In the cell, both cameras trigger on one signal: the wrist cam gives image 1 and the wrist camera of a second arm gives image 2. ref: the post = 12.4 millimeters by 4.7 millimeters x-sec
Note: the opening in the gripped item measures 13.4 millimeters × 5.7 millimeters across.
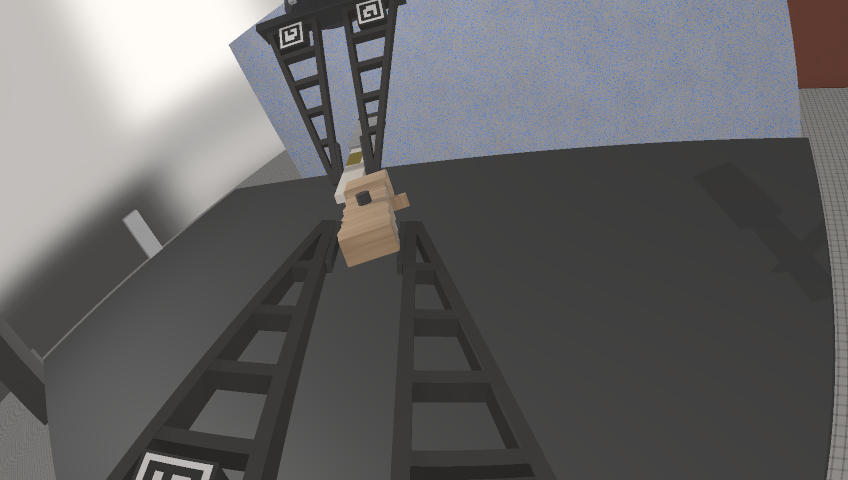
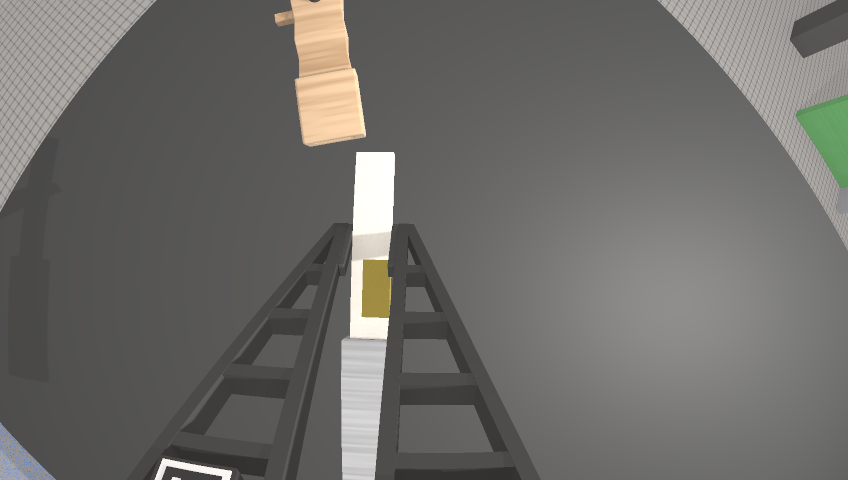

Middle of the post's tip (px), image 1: [347, 197]
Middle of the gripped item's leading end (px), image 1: [370, 187]
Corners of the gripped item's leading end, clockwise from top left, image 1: [345, 182], [386, 168], [394, 192], [354, 206]
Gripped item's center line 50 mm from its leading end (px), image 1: [369, 214]
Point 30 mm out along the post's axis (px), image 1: [337, 229]
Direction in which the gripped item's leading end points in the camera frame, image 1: [-0.11, -0.31, 0.95]
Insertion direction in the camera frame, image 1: [0.00, -0.55, 0.84]
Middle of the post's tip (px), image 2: [375, 153]
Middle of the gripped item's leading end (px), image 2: [335, 140]
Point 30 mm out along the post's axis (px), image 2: [380, 73]
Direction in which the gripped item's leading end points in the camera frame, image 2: [0.15, 0.98, 0.13]
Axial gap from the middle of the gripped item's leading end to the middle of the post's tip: 3.5 mm
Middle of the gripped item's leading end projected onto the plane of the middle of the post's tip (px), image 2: [334, 150]
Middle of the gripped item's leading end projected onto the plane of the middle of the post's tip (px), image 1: [370, 184]

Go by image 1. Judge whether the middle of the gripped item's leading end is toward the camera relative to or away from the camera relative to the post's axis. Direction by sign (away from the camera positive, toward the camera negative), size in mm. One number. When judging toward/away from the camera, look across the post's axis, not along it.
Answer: -10.3

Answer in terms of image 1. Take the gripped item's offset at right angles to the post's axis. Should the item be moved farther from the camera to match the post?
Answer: Yes

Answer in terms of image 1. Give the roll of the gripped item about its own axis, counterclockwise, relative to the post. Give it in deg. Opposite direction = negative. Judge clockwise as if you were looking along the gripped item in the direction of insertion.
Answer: 4

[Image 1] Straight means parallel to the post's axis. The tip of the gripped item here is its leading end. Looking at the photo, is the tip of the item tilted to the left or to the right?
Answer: To the left.

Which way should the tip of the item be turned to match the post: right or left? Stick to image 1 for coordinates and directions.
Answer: Right

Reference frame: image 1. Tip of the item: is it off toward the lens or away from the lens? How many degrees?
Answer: Away from the lens, 16°

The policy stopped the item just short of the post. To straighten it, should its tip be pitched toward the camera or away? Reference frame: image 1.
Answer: Its tip should be pitched toward the camera.

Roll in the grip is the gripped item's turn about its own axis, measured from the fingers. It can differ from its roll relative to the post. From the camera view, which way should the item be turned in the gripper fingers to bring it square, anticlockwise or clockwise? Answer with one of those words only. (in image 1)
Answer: clockwise

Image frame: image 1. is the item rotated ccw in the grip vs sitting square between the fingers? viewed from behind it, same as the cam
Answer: yes
